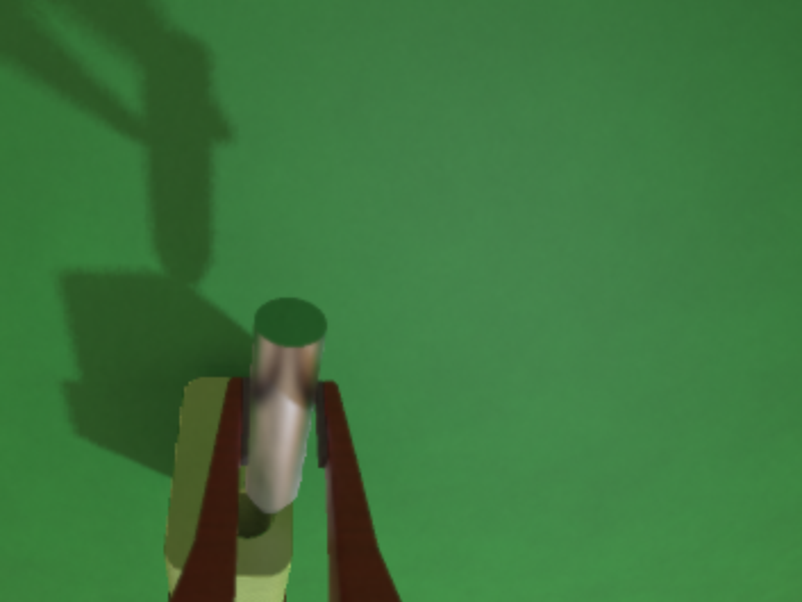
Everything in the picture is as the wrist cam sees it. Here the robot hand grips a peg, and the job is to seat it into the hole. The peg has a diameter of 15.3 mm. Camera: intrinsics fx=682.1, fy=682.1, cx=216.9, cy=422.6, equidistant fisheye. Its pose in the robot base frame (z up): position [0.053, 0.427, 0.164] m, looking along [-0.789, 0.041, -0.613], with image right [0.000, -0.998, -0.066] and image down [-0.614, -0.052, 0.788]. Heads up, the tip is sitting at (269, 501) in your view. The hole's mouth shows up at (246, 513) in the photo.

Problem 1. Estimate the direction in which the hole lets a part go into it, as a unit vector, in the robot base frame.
[-1.00, 0.00, 0.00]

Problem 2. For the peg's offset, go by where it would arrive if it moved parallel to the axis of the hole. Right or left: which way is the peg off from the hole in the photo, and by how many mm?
Right, 6.6 mm

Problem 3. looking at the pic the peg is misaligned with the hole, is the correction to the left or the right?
to the left

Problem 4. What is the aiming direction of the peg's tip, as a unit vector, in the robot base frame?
[-1.00, 0.00, 0.00]
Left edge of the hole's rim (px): (220, 510)
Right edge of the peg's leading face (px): (283, 503)
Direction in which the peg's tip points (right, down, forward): [0.00, 0.61, 0.79]
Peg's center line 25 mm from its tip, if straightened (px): (275, 451)
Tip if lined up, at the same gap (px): (247, 500)
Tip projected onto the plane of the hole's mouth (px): (268, 514)
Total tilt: 0.0°
